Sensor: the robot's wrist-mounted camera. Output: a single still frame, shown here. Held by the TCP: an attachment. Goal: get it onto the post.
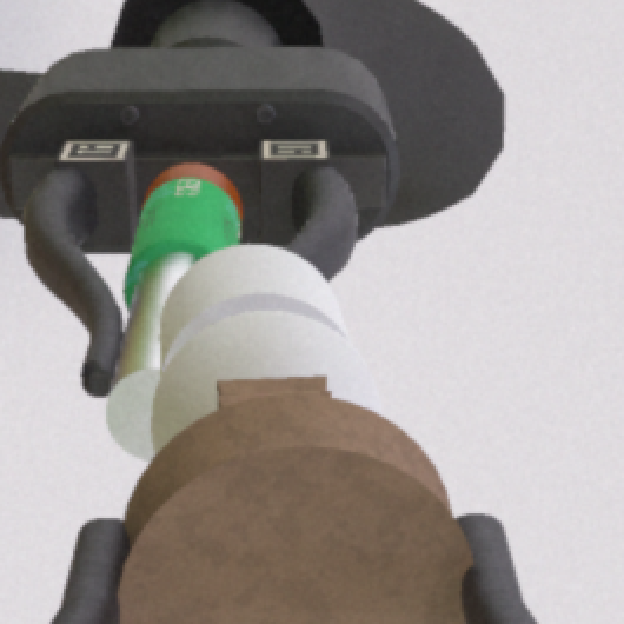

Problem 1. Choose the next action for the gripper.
Tilt the attachment's rear end 4 degrees left and 2 degrees away from the camera, pivoting on its leading end. Shift the attachment 13.8 mm left and 17.9 mm away from the camera. Then guide it straight on.
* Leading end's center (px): [250, 332]
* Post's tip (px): [157, 416]
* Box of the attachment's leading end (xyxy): [159, 244, 340, 415]
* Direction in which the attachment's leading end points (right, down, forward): [-0.09, -0.48, 0.87]
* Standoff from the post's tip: 1.4 mm
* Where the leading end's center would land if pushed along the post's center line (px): [251, 329]
